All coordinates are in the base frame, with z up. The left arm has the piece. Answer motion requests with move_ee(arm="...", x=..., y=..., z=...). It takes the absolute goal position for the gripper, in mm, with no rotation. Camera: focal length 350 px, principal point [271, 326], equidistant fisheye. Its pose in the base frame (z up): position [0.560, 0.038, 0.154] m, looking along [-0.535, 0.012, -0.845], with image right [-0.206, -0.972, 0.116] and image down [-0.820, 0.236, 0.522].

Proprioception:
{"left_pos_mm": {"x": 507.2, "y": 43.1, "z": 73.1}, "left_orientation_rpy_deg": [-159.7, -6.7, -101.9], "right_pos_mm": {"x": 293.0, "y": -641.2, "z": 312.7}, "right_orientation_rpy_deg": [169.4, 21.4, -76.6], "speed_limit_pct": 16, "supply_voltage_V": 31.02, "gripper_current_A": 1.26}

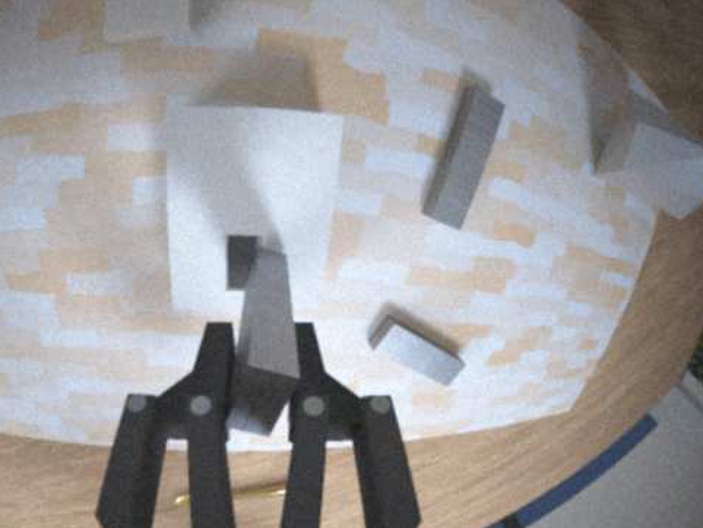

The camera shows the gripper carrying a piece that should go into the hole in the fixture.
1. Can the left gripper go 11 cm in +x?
move_ee(arm="left", x=617.2, y=43.1, z=73.1)

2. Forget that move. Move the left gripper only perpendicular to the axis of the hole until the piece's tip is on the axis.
move_ee(arm="left", x=512.7, y=49.9, z=73.1)
